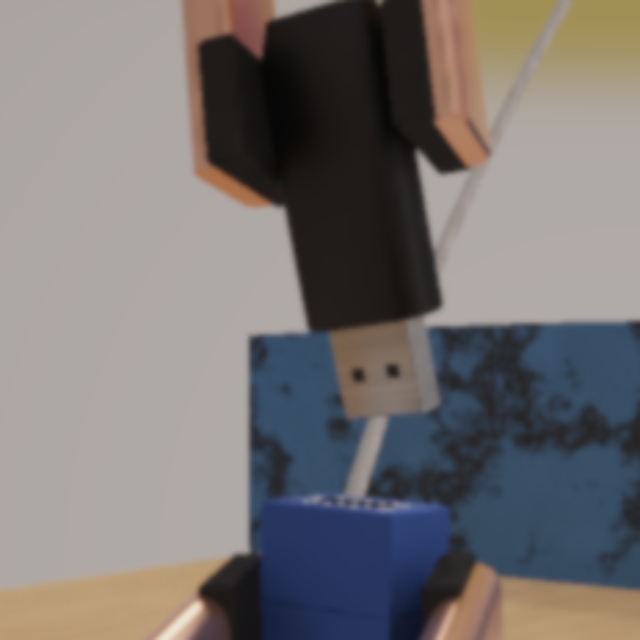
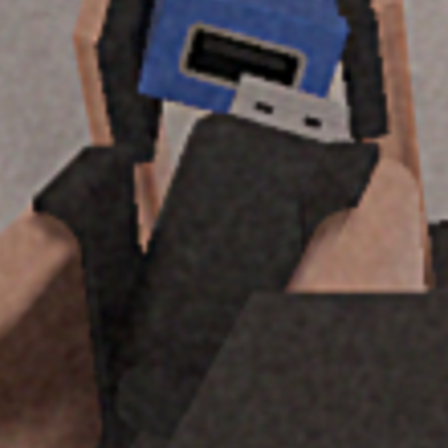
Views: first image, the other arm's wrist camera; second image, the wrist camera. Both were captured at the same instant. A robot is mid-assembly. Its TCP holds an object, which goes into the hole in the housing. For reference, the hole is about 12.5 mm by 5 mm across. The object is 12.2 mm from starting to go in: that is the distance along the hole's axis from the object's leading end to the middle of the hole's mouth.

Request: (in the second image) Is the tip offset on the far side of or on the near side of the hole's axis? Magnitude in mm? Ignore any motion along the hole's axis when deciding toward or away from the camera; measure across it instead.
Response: far side, 1.5 mm
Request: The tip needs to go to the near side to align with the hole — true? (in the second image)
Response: yes
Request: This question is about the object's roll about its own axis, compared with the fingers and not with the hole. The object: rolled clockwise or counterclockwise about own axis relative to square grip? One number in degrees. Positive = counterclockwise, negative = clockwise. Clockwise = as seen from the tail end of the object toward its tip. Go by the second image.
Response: -20
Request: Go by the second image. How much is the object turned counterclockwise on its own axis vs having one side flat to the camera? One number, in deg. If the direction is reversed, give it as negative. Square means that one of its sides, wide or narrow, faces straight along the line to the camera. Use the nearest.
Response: 1
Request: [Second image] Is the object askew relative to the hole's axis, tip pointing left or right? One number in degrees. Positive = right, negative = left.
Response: 11
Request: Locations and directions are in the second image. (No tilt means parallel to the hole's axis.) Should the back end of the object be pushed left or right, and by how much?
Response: Right, 11°
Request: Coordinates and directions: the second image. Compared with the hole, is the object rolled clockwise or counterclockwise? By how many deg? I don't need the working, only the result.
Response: counterclockwise, 2°
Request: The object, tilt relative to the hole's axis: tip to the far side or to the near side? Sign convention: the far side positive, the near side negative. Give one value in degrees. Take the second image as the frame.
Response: -11
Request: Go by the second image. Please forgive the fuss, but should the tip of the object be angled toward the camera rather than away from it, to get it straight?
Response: No
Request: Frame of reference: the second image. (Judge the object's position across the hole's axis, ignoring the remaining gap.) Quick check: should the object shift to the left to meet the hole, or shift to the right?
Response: It should shift to the left.
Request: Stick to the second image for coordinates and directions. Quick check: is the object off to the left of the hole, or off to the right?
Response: It's off to the right.
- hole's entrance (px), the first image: [355, 503]
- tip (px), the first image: [393, 412]
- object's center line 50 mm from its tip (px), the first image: [323, 28]
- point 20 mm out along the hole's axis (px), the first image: [361, 350]
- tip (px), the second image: [291, 106]
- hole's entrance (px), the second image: [242, 63]
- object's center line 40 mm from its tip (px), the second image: [225, 327]
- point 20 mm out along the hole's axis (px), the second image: [244, 118]
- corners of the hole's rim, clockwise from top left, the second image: [195, 27], [301, 57], [288, 98], [183, 68]
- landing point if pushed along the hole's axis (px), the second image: [287, 73]
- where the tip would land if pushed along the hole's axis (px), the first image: [389, 506]
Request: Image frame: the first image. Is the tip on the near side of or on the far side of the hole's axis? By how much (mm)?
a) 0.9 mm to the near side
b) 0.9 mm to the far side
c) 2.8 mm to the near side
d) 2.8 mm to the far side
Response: c
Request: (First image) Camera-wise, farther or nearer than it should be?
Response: Nearer
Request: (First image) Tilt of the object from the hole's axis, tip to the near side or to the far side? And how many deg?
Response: far side, 8°
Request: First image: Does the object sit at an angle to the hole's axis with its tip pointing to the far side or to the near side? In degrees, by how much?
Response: far side, 8°
